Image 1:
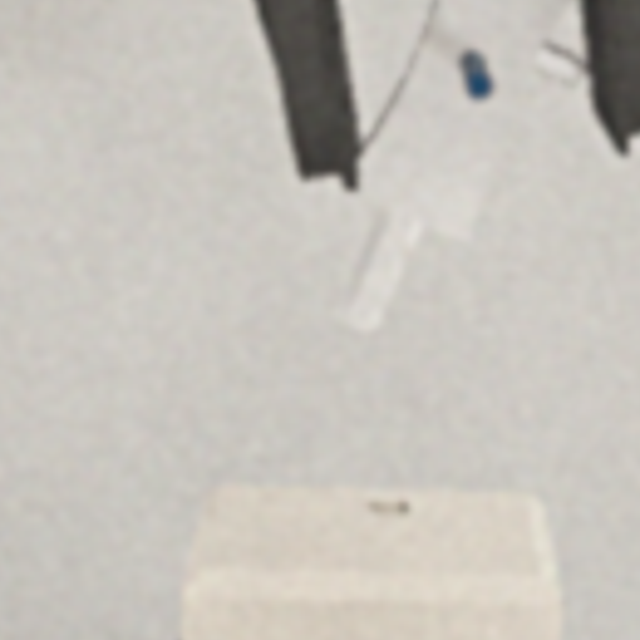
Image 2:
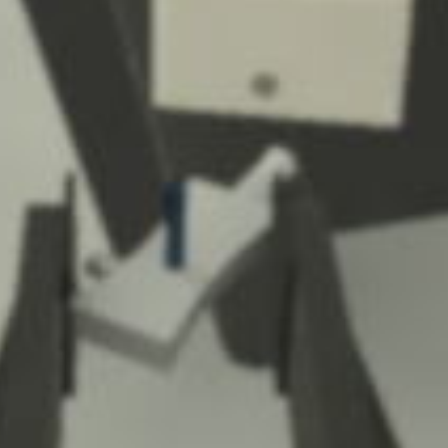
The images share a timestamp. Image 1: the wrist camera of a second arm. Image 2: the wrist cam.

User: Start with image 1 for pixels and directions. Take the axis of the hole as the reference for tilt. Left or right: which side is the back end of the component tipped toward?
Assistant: Right
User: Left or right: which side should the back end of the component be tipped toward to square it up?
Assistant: Left
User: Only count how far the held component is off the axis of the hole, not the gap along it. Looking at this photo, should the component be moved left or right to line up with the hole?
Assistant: It should be moved right.
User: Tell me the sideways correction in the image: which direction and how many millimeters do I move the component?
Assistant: Right, 3.5 mm
